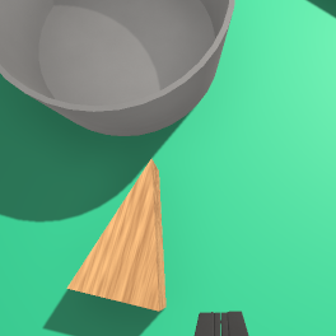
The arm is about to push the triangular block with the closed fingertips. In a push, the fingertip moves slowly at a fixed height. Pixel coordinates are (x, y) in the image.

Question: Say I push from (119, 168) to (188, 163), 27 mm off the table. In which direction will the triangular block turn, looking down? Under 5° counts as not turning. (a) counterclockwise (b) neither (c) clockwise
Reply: c
